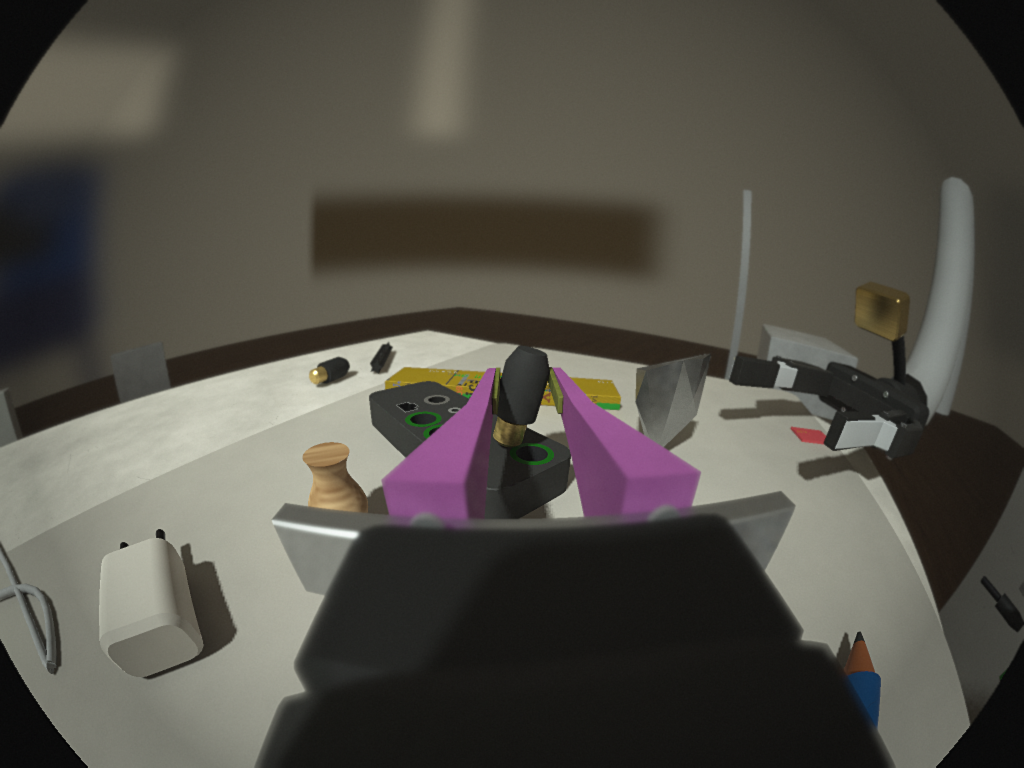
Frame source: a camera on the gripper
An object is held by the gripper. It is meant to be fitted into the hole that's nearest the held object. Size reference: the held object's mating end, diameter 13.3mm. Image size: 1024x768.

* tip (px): (506, 442)
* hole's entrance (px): (531, 453)
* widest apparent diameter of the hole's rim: 32 px
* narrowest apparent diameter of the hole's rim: 16 px
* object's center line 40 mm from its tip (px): (530, 357)
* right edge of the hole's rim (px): (547, 454)
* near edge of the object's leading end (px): (505, 446)
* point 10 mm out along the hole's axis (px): (533, 432)
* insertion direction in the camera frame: [-0.04, 0.95, 0.32]
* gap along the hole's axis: 2 mm
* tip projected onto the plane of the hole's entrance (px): (506, 446)
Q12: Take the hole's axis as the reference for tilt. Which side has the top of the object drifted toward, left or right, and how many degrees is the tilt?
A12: Right, 12°
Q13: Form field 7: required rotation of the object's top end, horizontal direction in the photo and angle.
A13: Left, 12°
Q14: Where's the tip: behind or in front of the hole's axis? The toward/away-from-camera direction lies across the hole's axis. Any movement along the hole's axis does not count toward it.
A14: behind
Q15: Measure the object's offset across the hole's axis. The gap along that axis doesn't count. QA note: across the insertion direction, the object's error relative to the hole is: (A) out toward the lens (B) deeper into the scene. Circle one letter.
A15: B
